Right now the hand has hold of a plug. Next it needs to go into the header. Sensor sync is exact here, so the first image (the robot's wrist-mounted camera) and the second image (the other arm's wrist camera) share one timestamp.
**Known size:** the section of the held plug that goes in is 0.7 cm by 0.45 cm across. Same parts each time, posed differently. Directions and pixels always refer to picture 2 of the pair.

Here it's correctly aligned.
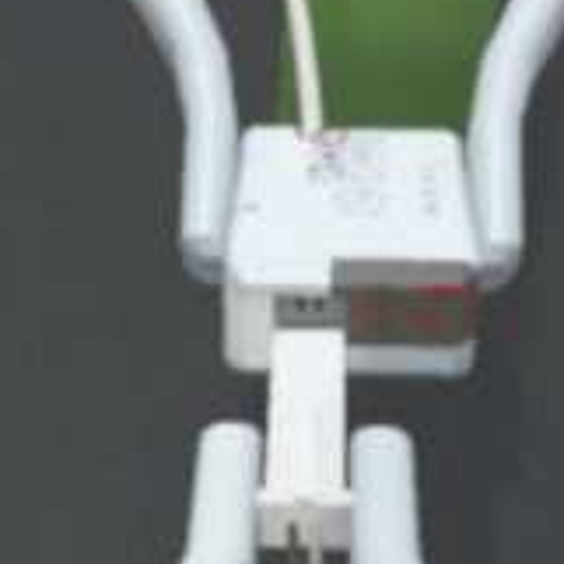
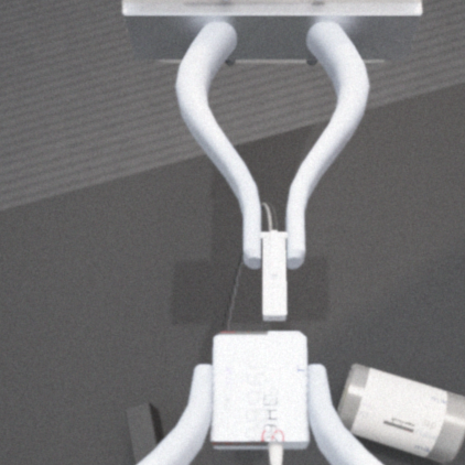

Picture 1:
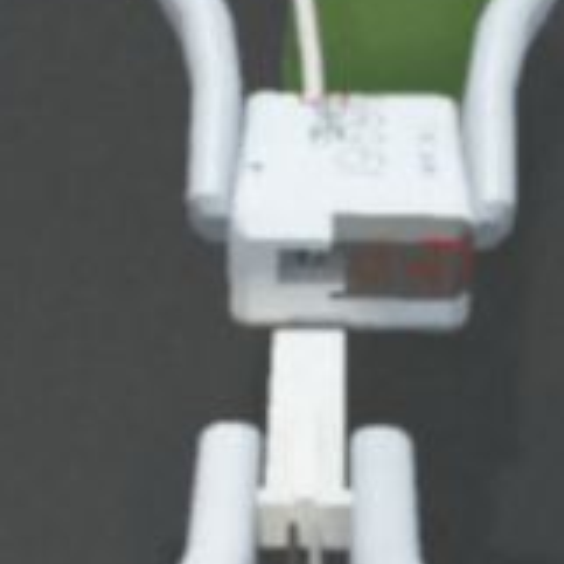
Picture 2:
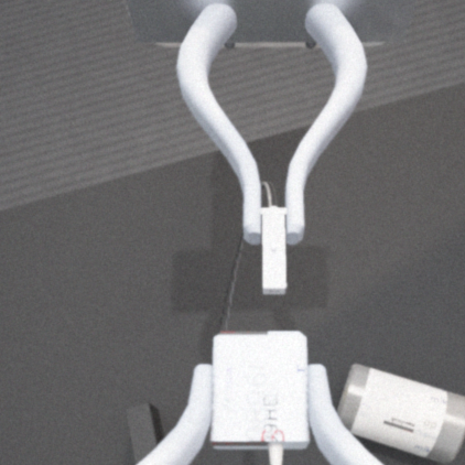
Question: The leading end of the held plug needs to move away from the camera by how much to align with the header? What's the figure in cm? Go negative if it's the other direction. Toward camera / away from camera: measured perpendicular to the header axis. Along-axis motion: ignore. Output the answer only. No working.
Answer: -0.03
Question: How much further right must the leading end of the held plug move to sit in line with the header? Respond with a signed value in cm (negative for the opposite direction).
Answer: 0.00
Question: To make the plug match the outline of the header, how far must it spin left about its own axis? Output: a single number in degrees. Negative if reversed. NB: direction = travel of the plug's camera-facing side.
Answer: 0
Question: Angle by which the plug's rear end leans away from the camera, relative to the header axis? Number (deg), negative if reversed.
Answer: 0
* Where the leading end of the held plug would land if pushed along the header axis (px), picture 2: [274, 336]

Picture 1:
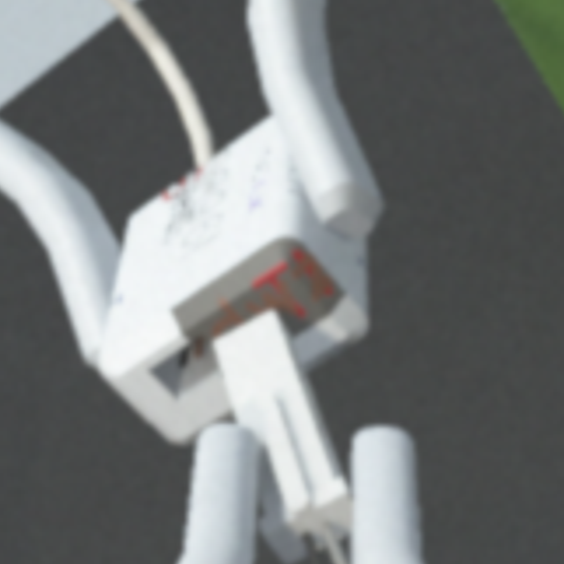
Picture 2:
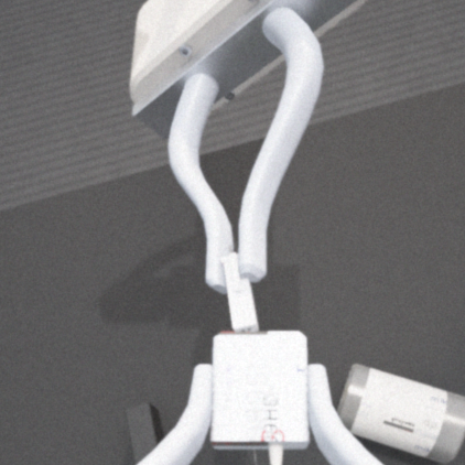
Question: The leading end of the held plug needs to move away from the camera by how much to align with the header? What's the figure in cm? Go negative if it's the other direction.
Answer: -0.01
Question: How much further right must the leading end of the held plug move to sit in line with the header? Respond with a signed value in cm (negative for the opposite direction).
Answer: 0.88
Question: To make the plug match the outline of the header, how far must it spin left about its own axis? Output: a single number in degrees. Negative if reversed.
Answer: -11
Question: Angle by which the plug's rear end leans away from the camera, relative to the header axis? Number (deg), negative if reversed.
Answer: 12
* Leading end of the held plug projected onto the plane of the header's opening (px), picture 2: [246, 336]

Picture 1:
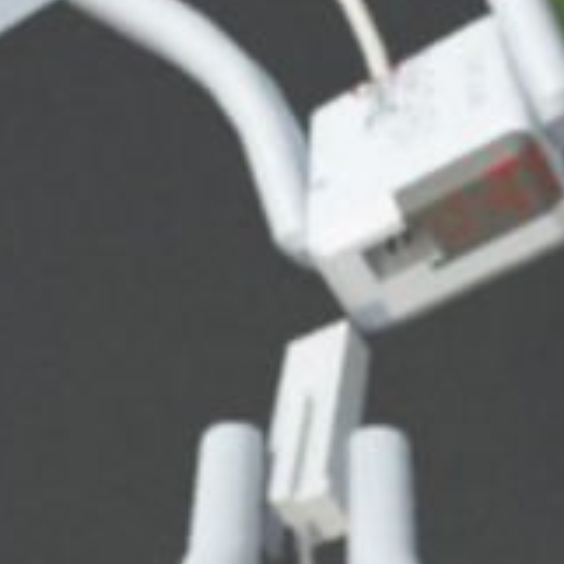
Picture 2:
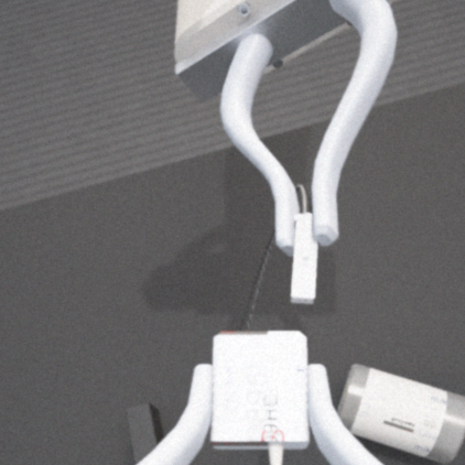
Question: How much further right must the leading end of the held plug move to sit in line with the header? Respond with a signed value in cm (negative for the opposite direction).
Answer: -0.87
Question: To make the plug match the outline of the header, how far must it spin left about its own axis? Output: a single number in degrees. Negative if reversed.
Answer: -1
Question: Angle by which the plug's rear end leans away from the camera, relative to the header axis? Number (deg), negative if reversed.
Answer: -2
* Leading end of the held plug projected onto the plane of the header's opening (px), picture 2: [303, 336]
